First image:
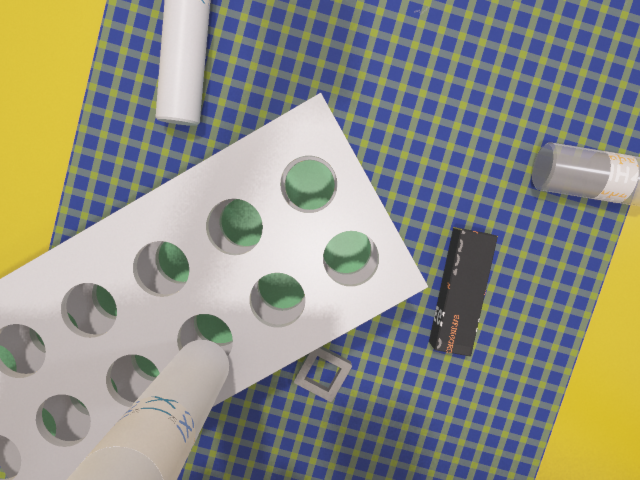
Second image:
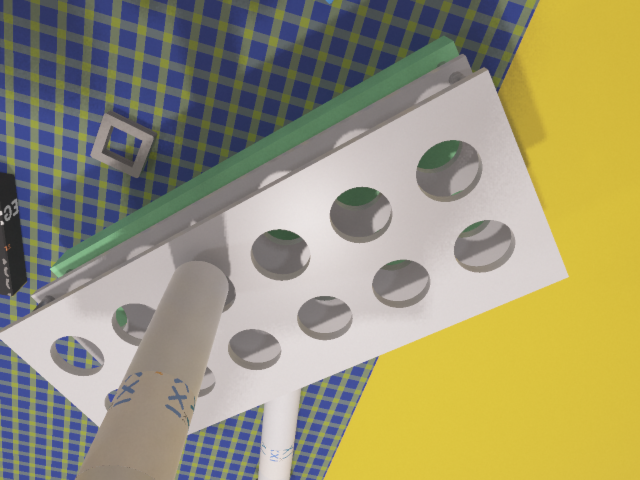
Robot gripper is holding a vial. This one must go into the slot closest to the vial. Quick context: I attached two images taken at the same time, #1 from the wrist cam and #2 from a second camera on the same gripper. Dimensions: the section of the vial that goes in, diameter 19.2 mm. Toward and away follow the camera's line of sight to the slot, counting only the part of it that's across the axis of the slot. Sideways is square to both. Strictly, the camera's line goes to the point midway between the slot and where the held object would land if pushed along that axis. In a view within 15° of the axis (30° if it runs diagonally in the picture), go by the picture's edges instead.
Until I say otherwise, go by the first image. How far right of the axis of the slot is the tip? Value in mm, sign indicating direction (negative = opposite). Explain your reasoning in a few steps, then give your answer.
Tip at [203, 365], slot at [205, 341]
Gap along the axis ≈ 5.1 mm
Pushed straight in, it lands at [206, 360]
Its miss has a component of 0.7 px right
Scale that way ≈ 2.72 px/mm
Offset = 0.7 / 2.72 = 0.3 mm
So: +0.3
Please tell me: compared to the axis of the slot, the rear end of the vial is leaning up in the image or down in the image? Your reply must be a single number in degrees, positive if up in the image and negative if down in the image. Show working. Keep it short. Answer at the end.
Tip at [203, 365]
50 mm back along its center line: [159, 430]
If it were straight, that would be at [159, 433]
The difference has a component of 2.6 px up in the image
At about 3.69 px/mm, that's 2.6 / 3.69 = 0.7 mm
Its rear end leans asin(0.7 / 50) = 1° that way, so its tip points down in the image
So: +1
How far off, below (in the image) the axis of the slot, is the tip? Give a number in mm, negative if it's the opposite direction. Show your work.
Tip at [203, 365], slot at [205, 341]
Gap along the axis ≈ 5.1 mm
Pushed straight in, it lands at [206, 360]
Its miss has a component of 19.2 px down in the image
Scale that way ≈ 2.64 px/mm
Offset = 19.2 / 2.64 = 7.3 mm
So: +7.3
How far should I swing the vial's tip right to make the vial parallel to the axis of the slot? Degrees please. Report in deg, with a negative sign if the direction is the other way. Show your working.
Tip at [203, 365]
50 mm back along its center line: [159, 430]
If it were straight, that would be at [159, 433]
The difference has a component of 0.0 px right
At about 3.87 px/mm, that's 0.0 / 3.87 = 0.0 mm
Its rear end leans asin(0.0 / 50) = 0° that way
So: 0
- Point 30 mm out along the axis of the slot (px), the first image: [183, 370]
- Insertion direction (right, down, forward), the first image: [-0.01, -0.10, 0.99]
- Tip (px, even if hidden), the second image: [200, 283]
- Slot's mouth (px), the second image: [207, 292]
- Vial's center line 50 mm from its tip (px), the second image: [158, 396]
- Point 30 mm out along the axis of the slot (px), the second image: [186, 349]
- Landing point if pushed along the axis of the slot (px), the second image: [204, 274]
